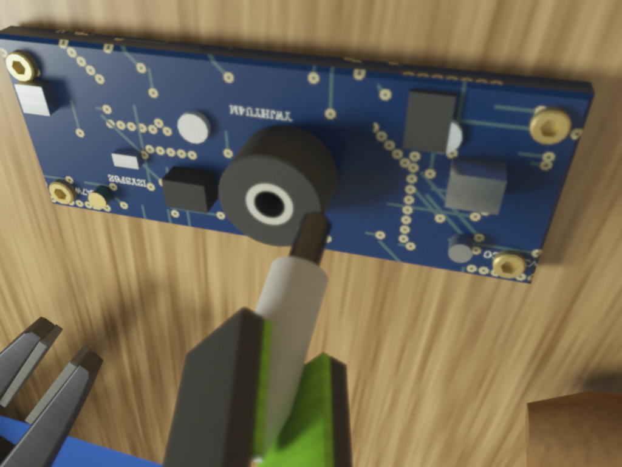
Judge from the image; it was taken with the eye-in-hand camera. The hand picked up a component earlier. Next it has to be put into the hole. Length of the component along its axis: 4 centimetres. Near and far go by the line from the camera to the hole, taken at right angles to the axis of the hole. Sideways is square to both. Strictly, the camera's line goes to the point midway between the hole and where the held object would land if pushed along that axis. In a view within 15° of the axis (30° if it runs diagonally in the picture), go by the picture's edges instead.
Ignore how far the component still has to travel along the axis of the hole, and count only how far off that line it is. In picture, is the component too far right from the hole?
Yes
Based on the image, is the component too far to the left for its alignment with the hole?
No
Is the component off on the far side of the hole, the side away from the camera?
No
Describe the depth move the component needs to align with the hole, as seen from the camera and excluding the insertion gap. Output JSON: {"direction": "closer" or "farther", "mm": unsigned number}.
{"direction": "farther", "mm": 5}
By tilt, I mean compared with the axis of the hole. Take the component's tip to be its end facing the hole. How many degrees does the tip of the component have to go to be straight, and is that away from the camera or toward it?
18°, away from the camera
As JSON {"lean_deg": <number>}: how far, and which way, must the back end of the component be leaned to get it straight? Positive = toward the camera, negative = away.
{"lean_deg": 18}
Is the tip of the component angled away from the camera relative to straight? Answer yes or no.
no
